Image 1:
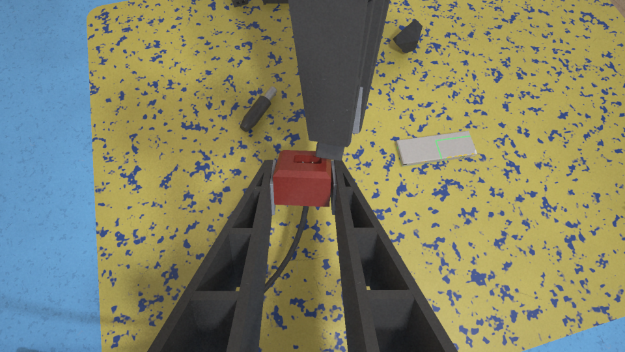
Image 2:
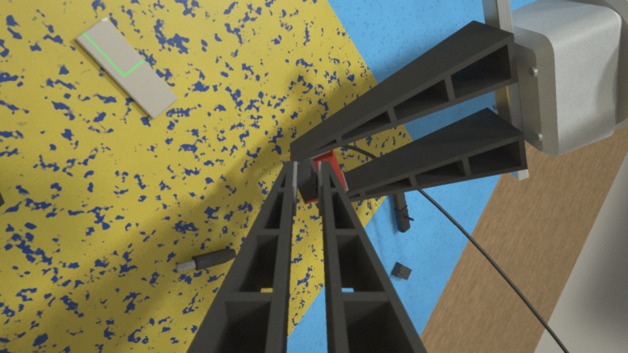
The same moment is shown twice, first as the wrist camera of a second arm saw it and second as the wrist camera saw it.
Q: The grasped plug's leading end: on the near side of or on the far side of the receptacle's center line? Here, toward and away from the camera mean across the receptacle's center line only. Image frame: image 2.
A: Near side
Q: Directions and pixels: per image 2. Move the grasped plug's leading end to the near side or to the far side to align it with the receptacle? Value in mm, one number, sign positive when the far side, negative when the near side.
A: +8.5
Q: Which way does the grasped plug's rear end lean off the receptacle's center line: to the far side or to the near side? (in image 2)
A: Near side
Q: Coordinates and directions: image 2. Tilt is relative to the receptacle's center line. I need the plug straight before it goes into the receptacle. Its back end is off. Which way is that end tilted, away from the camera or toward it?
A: Toward the camera.
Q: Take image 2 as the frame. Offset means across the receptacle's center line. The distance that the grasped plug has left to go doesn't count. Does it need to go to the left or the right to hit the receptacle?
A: right
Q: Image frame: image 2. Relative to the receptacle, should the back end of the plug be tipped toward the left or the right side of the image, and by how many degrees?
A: Toward the right side, 5 degrees
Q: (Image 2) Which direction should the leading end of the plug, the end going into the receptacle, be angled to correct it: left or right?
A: left
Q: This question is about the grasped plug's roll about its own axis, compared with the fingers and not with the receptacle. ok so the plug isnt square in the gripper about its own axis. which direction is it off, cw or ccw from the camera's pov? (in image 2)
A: ccw
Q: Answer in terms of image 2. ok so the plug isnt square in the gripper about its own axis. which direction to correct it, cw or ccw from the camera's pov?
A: cw
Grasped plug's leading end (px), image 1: (328, 156)
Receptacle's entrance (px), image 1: (307, 159)
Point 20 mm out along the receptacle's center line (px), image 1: (308, 115)
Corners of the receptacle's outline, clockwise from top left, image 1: (294, 154), (321, 155), (321, 163), (293, 162)
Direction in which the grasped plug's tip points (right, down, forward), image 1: [-0.17, 0.87, 0.46]
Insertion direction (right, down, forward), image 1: [-0.02, 0.87, 0.50]
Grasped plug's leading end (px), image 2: (309, 169)
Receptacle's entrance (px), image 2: (315, 181)
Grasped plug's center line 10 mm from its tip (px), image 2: (308, 178)
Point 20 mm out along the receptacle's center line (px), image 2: (317, 205)
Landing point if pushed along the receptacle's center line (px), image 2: (309, 167)
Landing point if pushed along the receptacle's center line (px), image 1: (328, 159)
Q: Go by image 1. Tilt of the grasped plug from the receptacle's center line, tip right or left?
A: Left
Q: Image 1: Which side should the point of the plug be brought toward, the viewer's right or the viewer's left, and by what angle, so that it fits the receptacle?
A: The viewer's right, 9°
